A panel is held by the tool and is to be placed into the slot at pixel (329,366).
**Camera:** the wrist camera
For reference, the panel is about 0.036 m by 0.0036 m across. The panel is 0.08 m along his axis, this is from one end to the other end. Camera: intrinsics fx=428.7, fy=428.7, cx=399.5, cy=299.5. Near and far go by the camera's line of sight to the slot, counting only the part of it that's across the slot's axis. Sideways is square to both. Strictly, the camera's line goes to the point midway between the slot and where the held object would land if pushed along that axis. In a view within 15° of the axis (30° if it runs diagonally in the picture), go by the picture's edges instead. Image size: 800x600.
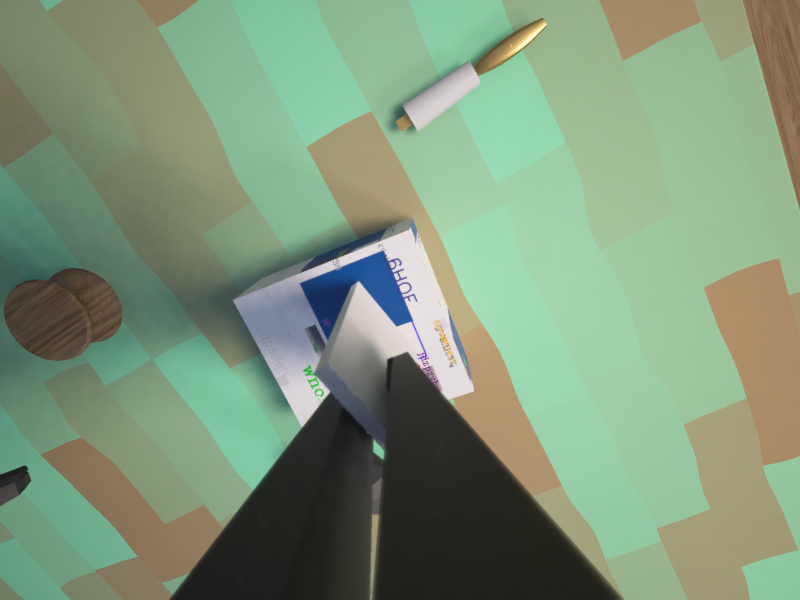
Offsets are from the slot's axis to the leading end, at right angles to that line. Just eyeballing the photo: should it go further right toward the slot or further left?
It should go further left.
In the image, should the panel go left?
Yes
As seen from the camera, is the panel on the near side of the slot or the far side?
near
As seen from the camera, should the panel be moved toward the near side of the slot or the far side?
far
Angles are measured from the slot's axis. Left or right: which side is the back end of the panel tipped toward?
Right
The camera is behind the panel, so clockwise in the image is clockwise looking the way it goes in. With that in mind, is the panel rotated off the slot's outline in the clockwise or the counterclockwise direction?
It's rotated off in the counterclockwise direction.
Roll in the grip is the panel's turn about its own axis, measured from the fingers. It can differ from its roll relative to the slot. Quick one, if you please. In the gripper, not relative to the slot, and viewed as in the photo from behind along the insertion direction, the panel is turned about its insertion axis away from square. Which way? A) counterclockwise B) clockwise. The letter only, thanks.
A
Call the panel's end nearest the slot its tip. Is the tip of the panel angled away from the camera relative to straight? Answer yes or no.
yes
